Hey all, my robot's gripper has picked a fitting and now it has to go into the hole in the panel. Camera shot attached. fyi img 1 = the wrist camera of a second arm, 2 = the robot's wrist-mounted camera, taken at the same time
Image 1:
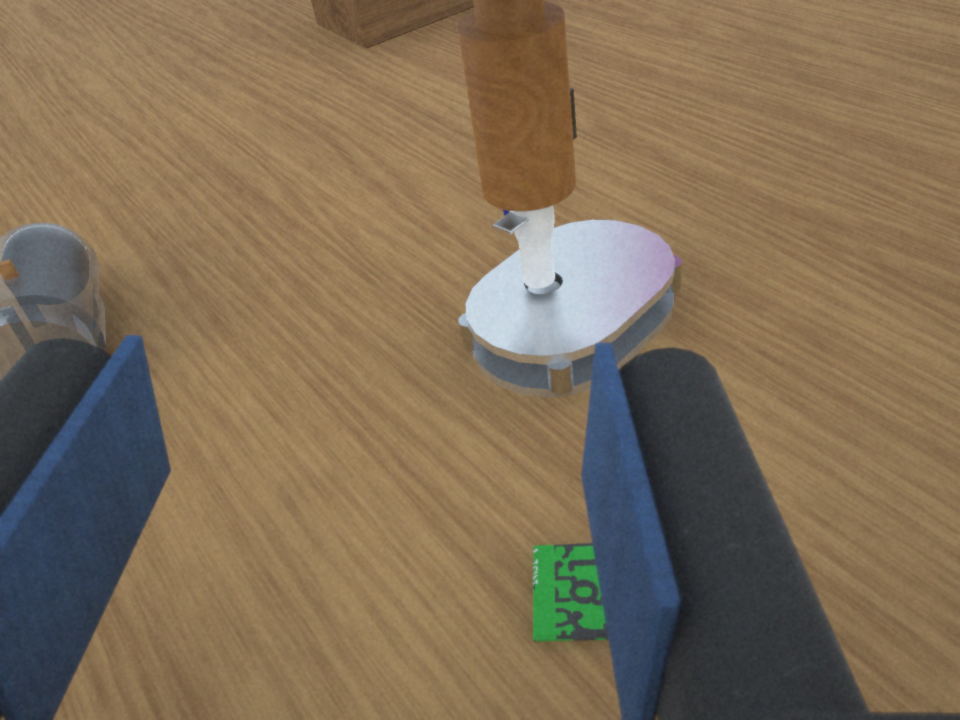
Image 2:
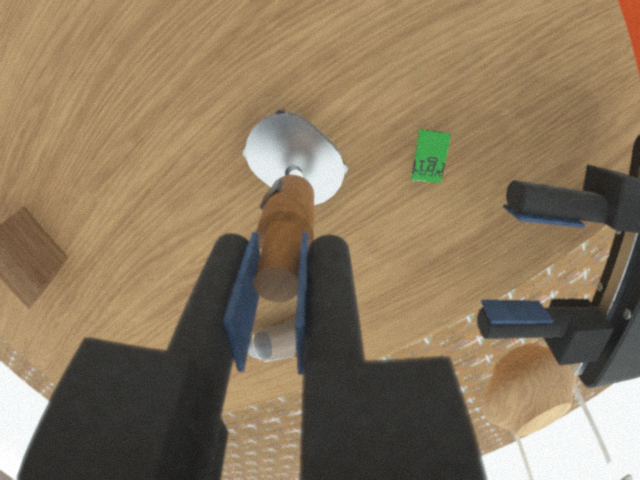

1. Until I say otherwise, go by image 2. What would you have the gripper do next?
Shift the fitting 1 mm left and 1 mm to the near side. Then slide it straight in.
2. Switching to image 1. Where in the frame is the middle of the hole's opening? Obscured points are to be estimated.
(543, 282)
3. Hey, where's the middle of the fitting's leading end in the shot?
(539, 279)
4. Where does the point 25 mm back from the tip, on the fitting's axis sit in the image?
(527, 176)
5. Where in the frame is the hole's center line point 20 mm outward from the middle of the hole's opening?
(534, 202)
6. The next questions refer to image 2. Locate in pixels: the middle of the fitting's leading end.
(295, 176)
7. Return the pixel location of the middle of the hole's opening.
(293, 173)
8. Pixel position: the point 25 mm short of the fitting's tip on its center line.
(291, 197)
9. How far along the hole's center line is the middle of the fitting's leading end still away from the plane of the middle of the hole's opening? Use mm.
2 mm
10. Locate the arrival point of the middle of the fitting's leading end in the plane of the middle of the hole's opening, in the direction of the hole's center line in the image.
(295, 175)
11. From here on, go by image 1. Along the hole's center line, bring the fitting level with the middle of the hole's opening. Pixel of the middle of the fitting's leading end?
(539, 285)
